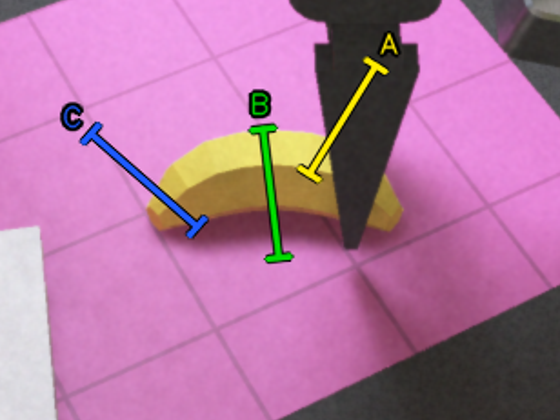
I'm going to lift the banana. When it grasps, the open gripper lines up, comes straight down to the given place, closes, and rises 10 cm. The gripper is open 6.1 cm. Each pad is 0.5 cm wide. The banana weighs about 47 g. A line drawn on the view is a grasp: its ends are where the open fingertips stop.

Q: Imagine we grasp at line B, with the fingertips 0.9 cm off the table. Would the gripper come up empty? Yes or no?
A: No
